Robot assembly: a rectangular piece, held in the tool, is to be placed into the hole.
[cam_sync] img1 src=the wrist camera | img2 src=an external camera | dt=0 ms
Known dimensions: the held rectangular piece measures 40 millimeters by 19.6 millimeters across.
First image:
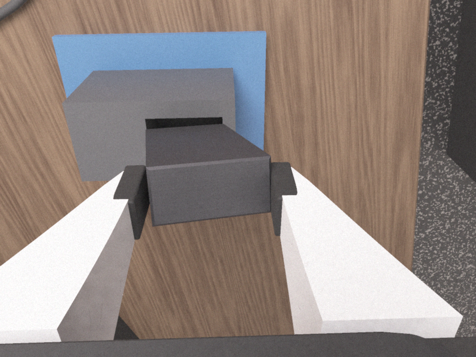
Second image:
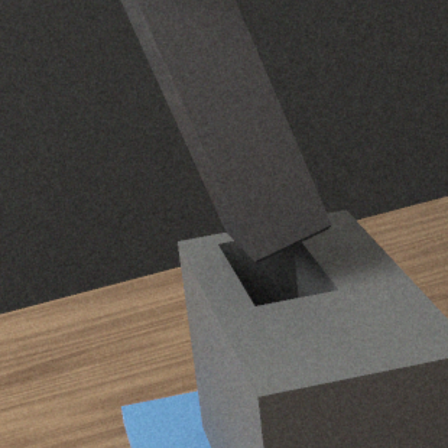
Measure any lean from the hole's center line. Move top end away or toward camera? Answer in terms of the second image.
toward
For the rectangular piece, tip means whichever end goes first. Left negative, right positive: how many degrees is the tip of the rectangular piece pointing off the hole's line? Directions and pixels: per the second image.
18°
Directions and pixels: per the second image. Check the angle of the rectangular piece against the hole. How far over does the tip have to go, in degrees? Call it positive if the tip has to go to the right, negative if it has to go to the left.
-18°
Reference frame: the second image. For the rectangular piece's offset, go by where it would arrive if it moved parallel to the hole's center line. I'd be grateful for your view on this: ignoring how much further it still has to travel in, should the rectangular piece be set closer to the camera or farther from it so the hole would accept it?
closer
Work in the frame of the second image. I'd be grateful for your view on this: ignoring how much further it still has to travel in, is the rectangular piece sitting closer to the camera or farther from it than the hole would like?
farther
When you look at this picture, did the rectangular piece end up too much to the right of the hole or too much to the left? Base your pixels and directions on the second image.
right
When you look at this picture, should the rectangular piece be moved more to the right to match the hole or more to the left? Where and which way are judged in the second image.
left
